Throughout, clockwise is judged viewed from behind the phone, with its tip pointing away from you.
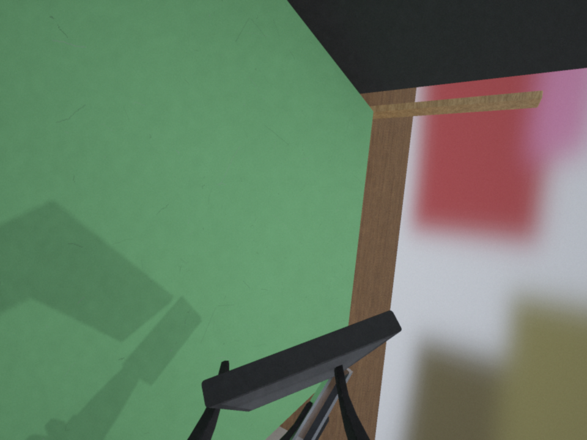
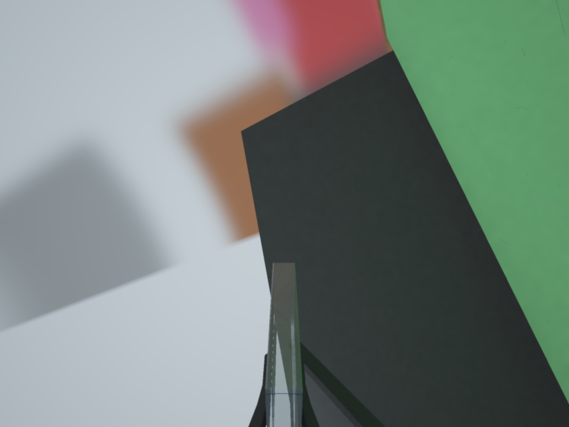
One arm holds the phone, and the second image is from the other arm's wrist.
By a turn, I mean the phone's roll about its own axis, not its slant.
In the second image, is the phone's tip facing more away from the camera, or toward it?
Toward
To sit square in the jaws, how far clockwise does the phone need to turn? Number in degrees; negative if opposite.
21
